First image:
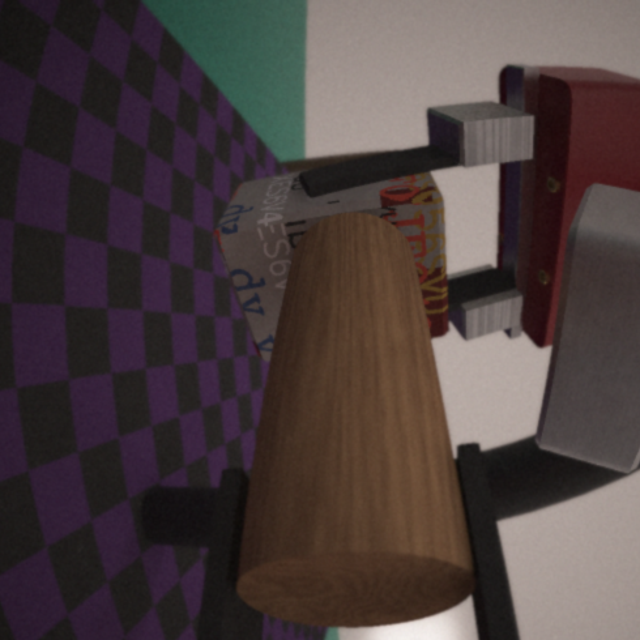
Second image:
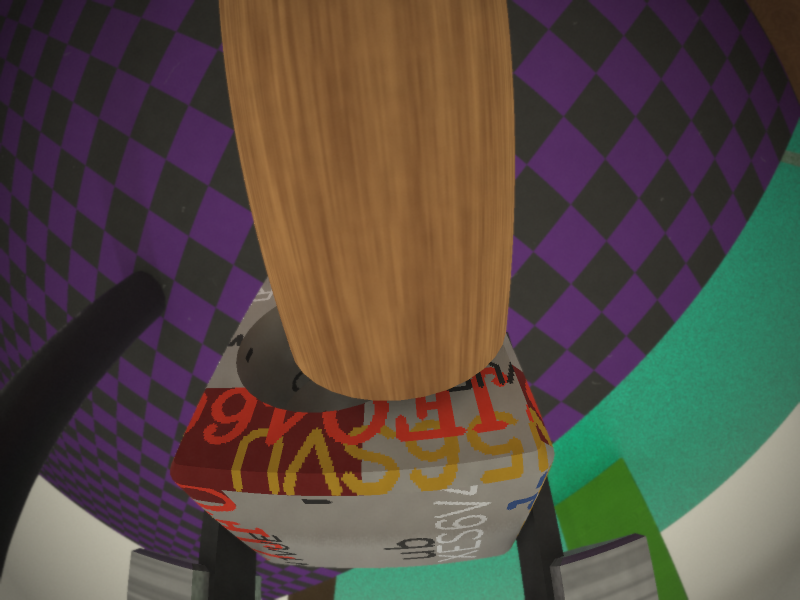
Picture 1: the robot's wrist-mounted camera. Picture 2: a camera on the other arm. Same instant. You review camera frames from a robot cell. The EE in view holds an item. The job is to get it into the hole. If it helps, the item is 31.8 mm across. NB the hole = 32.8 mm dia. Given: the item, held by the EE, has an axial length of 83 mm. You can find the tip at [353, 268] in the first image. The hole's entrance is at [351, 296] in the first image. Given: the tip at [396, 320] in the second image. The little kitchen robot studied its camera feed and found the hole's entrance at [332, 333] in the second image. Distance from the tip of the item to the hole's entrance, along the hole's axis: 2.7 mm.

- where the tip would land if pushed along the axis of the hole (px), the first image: [352, 263]
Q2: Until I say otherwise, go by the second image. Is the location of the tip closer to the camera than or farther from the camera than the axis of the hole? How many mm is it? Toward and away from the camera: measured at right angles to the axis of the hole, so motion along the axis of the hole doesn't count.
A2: closer, 4 mm
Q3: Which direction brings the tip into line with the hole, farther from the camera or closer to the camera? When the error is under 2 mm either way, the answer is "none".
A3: farther
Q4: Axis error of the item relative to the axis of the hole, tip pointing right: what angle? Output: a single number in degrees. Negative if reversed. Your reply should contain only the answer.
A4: -1
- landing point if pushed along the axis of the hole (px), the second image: [398, 334]
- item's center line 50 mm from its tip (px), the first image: [352, 415]
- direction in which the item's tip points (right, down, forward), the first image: [-0.06, -0.72, 0.70]
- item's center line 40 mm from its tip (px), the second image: [364, 24]
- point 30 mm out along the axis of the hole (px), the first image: [353, 372]
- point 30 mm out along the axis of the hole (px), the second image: [288, 139]
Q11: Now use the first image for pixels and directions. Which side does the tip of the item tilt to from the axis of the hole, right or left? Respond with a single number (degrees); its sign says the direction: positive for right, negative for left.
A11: 1
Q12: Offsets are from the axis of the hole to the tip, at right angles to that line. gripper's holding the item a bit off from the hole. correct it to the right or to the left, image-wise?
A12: to the left
